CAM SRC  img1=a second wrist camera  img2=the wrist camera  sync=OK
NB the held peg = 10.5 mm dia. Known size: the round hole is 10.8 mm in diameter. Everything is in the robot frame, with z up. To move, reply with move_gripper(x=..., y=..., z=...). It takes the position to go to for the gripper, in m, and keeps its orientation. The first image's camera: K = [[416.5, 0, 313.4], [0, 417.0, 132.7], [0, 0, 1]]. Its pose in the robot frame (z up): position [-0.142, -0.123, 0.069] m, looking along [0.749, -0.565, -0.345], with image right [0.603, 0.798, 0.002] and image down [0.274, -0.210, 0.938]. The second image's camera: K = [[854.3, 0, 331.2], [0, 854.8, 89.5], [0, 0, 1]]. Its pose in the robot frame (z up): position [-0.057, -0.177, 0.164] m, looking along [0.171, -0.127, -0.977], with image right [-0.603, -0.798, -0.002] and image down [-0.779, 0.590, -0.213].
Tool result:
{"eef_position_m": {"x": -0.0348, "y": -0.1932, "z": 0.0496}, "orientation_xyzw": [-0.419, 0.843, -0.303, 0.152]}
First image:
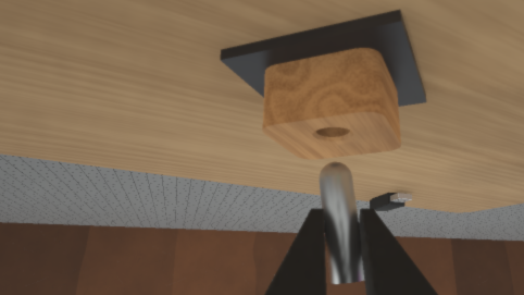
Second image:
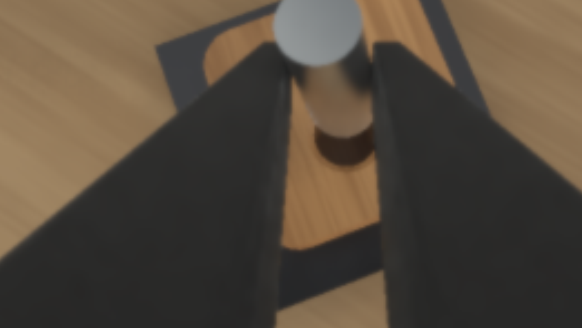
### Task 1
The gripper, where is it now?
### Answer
{"x": -0.0348, "y": -0.1932, "z": 0.0496}
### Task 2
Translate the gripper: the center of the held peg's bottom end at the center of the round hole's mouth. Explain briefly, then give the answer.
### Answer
Now at {"x": -0.0348, "y": -0.1932, "z": 0.0496}
Move by {"x": -0.0016, "y": 0.0010, "z": -0.0086}
x: -0.0348 - 0.0016 = -0.0364
y: -0.1932 + 0.0010 = -0.1922
z: 0.0496 - 0.0086 = 0.0410
Answer: move_gripper(x=-0.0364, y=-0.1922, z=0.0410)
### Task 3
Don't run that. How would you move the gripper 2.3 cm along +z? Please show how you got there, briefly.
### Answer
Now at {"x": -0.0348, "y": -0.1932, "z": 0.0496}
Move by {"x": 0.0000, "y": 0.0000, "z": 0.0230}
x: -0.0348 + 0.0000 = -0.0348
y: -0.1932 + 0.0000 = -0.1932
z: 0.0496 + 0.0230 = 0.0726
Answer: move_gripper(x=-0.0348, y=-0.1932, z=0.0726)
